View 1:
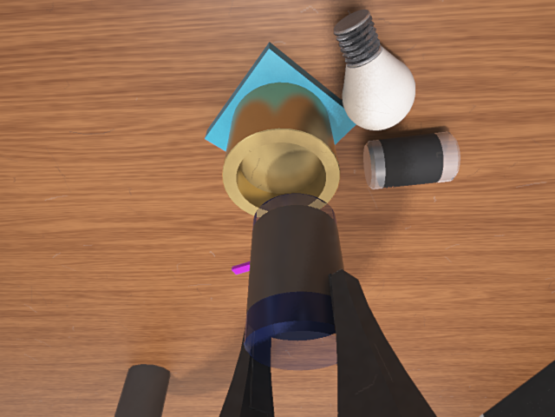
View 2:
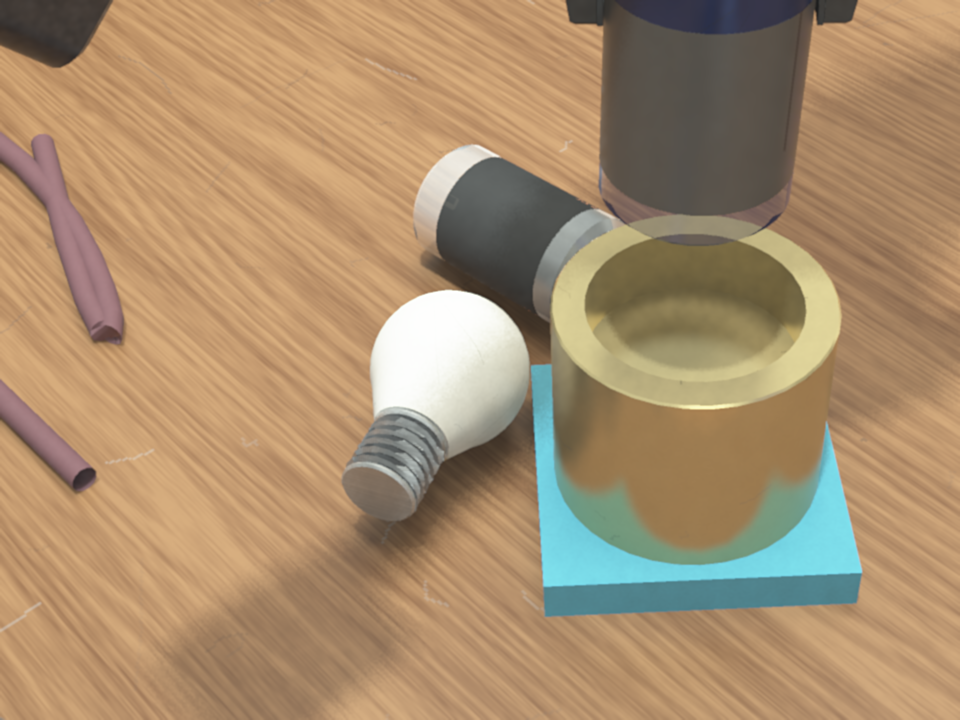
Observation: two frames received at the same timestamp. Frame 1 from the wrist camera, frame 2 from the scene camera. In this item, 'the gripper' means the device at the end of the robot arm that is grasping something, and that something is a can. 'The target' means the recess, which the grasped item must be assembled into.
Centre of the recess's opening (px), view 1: (281, 180)
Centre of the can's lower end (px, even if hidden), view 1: (294, 220)
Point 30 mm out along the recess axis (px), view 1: (281, 228)
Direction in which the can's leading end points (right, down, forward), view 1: [0.00, -0.72, 0.70]
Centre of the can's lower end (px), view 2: (693, 192)
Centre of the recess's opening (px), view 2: (694, 304)
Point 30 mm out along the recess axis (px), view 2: (701, 178)
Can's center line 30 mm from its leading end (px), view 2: (704, 53)
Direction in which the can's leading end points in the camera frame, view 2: [0.03, 0.73, 0.68]
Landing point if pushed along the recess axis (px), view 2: (688, 281)
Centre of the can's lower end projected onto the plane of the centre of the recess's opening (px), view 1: (292, 186)
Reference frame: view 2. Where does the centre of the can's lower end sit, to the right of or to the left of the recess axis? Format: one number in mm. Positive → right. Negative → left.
-1
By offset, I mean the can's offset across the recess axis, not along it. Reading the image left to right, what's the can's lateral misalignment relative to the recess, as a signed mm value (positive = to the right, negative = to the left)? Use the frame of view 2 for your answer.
-1 mm
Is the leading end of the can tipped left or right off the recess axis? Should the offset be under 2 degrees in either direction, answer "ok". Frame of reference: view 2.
ok
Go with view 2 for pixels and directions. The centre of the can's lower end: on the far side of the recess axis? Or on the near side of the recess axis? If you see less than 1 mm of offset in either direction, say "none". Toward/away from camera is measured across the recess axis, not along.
Far side
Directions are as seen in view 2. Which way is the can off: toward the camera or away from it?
Away from the camera, 6 mm.
